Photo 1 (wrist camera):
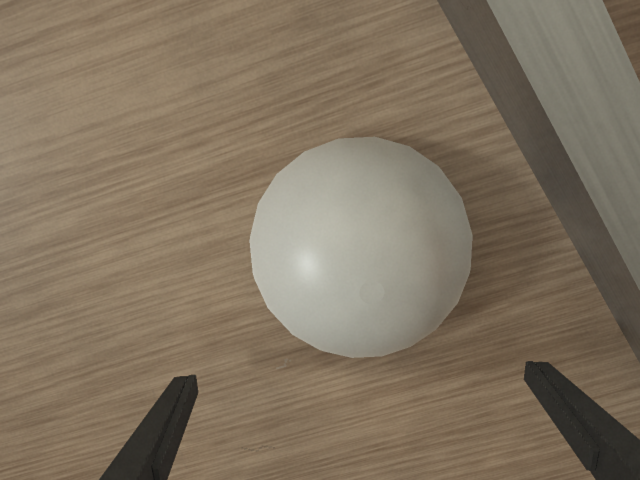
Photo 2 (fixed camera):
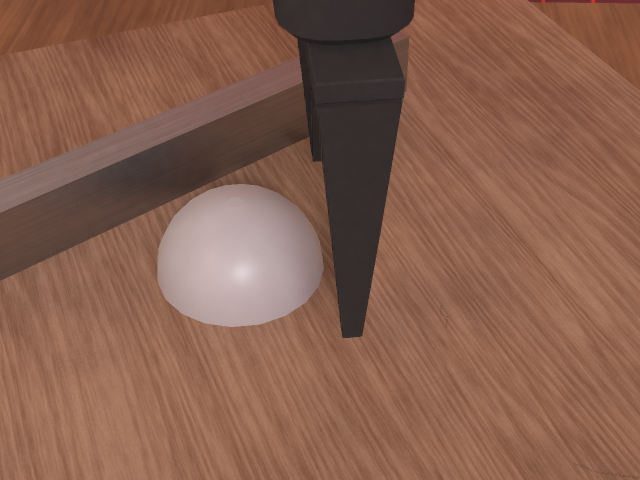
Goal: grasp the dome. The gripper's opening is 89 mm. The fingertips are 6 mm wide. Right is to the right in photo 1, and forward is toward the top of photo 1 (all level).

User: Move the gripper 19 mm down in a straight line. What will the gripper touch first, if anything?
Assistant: The table
